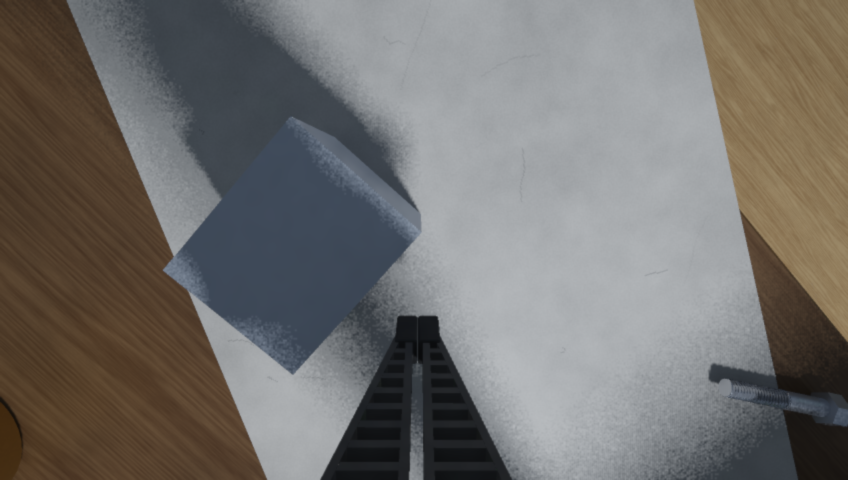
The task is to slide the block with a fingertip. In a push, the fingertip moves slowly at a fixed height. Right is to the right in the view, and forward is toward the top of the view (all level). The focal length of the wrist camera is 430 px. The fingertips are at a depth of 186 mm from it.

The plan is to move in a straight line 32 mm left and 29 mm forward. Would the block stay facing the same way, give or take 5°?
Yes.

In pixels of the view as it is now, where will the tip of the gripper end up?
[342, 261]

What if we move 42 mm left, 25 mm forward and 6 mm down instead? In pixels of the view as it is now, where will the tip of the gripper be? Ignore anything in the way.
[321, 267]

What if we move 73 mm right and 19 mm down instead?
[570, 312]
